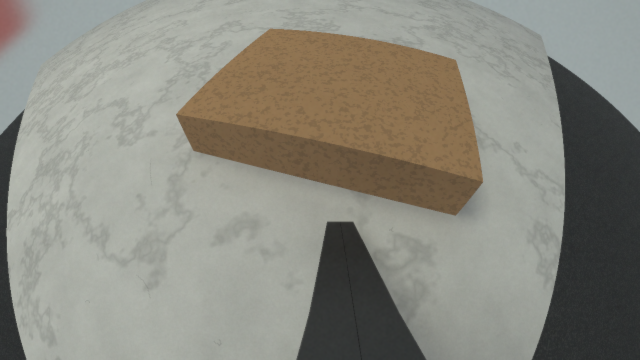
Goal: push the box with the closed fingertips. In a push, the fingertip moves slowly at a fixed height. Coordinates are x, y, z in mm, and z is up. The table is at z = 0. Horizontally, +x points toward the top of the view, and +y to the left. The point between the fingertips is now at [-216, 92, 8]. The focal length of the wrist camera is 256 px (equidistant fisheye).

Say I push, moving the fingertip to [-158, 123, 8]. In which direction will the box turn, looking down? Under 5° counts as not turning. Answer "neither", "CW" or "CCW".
CW

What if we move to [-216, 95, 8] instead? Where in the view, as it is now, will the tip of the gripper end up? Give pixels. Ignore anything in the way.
[332, 227]

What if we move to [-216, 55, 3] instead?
[407, 229]
